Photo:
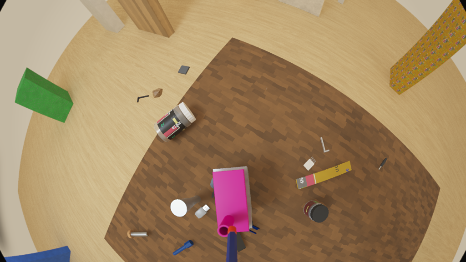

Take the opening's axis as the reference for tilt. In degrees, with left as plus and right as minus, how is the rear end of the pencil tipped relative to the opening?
-10°

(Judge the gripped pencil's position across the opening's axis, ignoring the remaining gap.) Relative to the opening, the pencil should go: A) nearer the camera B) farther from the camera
B

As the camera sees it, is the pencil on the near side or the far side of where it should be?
the near side

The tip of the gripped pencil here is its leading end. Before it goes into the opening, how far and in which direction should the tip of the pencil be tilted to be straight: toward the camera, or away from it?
10° away from the camera

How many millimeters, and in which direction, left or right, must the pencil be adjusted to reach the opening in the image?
7 mm, left

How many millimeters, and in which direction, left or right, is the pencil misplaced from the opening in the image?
7 mm, right
